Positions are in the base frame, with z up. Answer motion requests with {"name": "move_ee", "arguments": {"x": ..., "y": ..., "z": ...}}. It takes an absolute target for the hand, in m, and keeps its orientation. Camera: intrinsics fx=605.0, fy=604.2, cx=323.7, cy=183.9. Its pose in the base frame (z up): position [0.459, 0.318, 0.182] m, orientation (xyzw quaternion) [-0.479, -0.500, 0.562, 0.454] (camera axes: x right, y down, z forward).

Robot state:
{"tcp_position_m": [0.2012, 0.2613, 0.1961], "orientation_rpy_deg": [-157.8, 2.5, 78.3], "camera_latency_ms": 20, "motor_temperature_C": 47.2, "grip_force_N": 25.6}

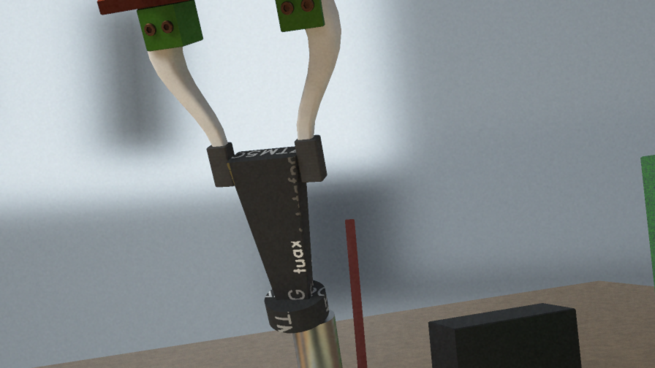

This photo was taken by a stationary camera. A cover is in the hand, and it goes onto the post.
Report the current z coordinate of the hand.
0.1961 m
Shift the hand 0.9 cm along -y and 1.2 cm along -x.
{"name": "move_ee", "arguments": {"x": 0.1892, "y": 0.2523, "z": 0.1961}}
